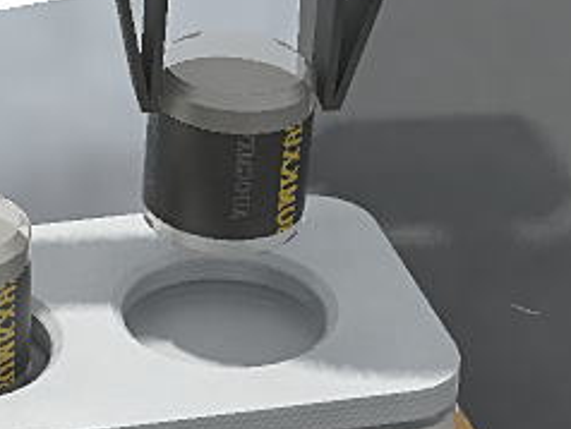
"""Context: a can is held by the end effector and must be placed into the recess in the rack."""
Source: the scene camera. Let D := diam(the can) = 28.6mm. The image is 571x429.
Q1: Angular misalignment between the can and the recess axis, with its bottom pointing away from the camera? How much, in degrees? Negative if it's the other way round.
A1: -1.1
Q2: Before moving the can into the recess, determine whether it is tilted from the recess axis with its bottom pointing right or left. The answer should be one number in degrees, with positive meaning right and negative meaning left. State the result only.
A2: -2.2
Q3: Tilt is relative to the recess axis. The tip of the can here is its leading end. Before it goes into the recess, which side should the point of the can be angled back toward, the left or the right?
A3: It should be angled back toward the right.
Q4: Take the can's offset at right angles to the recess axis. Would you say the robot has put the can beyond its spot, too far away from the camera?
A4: Yes
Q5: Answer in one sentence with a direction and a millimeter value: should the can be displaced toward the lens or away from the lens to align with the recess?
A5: It should be displaced 5.6 mm toward the lens.
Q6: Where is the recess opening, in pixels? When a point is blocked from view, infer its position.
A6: [224, 304]
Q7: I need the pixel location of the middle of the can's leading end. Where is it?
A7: [221, 222]
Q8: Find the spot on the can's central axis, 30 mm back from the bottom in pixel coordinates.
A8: [234, 72]
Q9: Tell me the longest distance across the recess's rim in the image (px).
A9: 205 px
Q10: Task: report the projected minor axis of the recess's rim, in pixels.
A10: 110 px
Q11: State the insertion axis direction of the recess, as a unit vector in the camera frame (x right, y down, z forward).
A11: [0.00, 0.90, 0.43]
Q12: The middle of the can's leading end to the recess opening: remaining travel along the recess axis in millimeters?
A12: 13.5 mm
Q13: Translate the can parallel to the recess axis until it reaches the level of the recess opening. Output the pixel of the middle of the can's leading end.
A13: [218, 287]
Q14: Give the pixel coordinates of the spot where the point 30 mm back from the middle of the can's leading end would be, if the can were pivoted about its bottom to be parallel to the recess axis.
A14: [227, 73]
